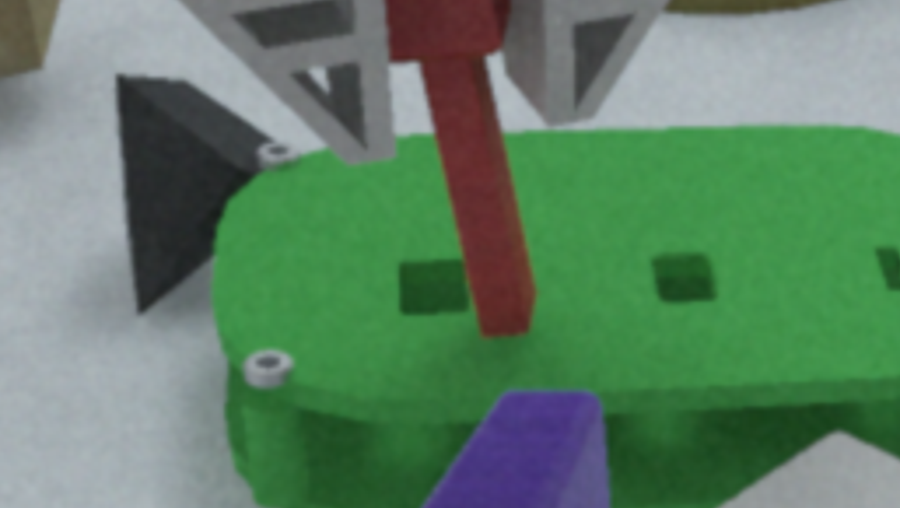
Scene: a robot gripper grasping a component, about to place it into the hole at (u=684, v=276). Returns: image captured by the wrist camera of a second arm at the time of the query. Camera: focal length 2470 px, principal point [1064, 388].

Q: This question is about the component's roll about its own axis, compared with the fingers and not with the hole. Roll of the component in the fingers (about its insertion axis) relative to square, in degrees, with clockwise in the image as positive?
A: 23.2°
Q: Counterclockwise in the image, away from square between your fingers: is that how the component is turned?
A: No
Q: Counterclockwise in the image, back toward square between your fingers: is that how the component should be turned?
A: Yes
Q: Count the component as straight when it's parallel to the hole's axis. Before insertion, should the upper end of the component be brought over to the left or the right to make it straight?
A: right
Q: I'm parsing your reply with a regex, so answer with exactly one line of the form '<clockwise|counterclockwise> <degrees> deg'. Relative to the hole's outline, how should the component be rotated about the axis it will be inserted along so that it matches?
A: counterclockwise 8.6 deg
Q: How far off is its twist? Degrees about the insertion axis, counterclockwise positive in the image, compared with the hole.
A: -8.6
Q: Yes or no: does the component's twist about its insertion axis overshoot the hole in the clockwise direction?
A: Yes
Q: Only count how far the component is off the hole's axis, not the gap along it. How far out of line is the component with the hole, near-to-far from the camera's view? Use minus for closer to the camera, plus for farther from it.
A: -9.9 mm
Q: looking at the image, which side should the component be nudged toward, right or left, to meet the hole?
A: right
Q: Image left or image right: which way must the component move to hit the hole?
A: Image right
